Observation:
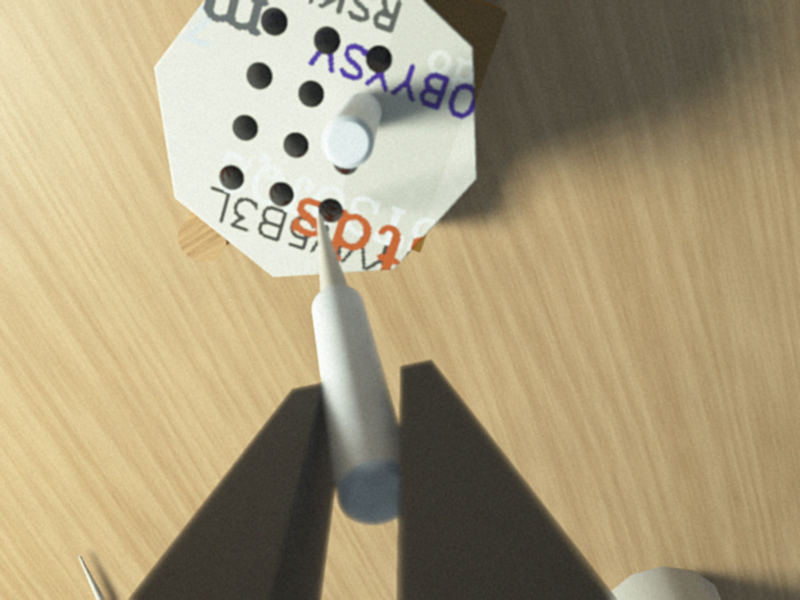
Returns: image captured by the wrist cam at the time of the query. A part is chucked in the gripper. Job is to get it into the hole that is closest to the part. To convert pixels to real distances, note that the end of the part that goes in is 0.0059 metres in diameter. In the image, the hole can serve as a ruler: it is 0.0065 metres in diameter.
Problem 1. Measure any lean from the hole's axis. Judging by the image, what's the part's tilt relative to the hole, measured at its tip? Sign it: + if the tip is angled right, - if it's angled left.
-9°
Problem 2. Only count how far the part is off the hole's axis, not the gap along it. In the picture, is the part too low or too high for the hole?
It's too high in the picture.
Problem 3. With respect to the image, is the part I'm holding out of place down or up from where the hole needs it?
up
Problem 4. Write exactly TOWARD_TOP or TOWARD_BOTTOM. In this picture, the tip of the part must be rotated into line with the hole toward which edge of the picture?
TOWARD_BOTTOM
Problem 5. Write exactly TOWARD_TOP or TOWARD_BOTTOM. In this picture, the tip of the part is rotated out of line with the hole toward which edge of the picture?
TOWARD_TOP
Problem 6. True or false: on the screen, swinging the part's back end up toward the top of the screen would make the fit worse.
False
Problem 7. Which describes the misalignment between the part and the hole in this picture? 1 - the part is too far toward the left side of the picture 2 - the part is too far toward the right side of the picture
1
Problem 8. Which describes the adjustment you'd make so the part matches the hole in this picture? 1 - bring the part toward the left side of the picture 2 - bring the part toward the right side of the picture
2
